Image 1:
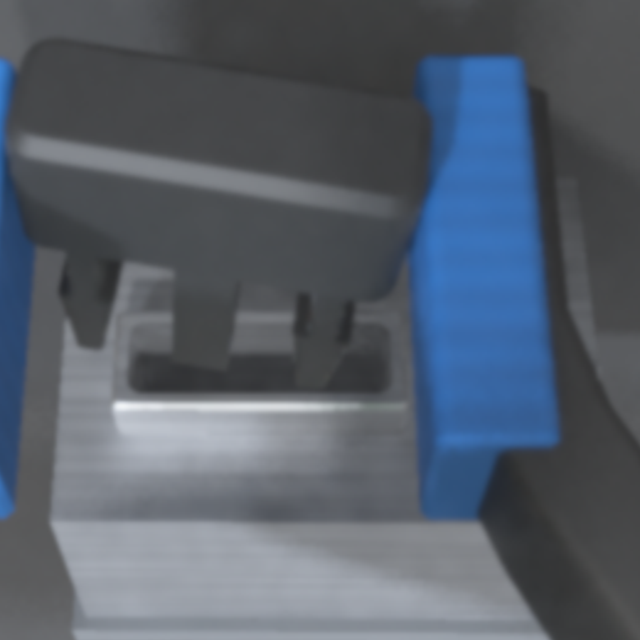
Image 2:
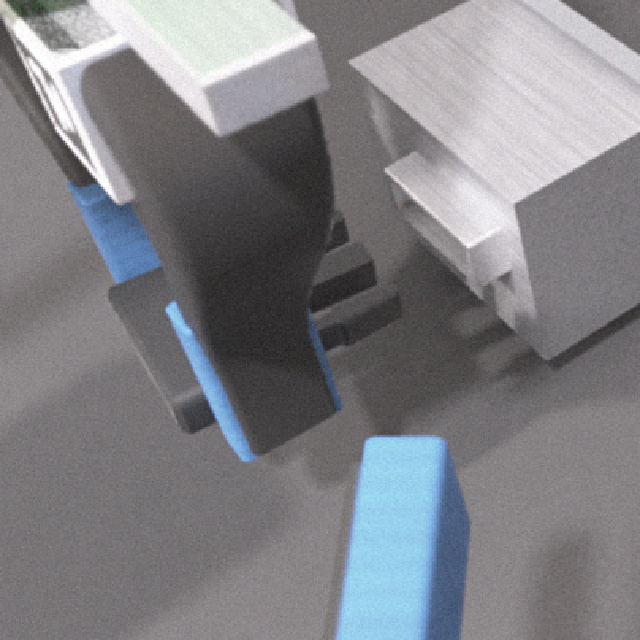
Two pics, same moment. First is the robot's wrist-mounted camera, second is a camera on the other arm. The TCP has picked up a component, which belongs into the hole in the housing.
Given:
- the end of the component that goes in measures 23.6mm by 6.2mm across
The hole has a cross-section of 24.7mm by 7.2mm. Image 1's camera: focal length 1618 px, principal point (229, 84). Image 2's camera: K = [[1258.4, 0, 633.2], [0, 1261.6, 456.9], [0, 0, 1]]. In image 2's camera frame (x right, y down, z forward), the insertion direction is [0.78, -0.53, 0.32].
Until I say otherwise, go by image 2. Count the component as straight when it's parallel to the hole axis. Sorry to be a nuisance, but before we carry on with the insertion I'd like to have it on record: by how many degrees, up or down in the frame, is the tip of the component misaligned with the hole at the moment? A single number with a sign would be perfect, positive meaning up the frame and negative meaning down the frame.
-5°
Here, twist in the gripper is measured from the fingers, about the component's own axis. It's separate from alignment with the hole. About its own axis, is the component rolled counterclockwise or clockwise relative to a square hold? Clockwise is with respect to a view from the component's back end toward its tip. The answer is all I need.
Clockwise
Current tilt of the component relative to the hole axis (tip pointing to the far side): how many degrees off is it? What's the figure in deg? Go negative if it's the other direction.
-1
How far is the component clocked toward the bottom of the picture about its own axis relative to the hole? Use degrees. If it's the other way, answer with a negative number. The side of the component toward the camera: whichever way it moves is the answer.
9
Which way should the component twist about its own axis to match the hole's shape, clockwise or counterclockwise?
Counterclockwise
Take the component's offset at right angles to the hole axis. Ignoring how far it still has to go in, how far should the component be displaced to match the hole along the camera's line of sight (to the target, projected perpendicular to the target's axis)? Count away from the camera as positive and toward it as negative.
+6 mm
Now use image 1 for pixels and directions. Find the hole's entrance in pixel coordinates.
(259, 357)
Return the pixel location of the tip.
(205, 334)
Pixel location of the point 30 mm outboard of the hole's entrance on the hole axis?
(253, 200)
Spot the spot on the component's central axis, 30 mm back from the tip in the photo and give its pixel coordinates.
(216, 178)
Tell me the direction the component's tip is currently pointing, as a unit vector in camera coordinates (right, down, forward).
[-0.04, 0.50, 0.87]
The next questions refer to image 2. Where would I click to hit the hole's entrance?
(430, 227)
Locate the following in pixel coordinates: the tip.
(370, 262)
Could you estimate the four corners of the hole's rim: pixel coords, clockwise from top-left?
(388, 177), (465, 248), (473, 280), (397, 208)
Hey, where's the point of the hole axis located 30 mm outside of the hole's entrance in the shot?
(276, 314)
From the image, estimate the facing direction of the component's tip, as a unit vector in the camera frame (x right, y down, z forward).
[0.83, -0.45, 0.34]
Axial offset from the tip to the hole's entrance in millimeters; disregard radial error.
13 mm
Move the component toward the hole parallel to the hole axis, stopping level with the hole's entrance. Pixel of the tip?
(439, 223)
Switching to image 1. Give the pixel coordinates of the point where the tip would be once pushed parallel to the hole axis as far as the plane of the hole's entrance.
(211, 396)
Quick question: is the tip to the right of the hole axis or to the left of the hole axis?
Left
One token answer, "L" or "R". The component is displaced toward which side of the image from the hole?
L
